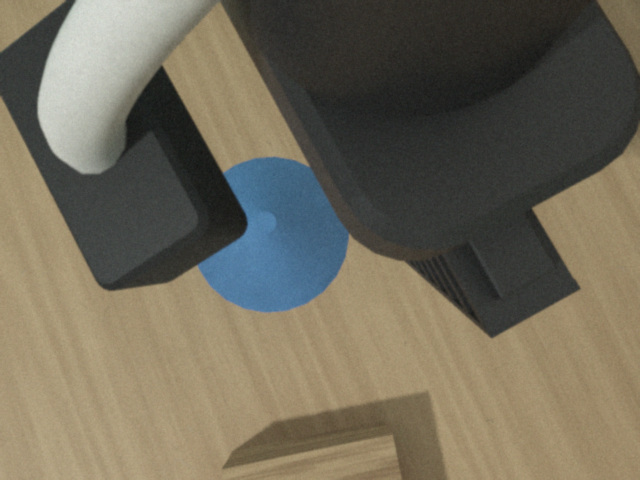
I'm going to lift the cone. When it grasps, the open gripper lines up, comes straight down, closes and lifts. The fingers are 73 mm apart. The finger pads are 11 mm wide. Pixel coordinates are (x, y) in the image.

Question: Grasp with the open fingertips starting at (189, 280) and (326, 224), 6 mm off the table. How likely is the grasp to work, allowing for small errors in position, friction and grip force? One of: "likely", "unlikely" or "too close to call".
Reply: unlikely
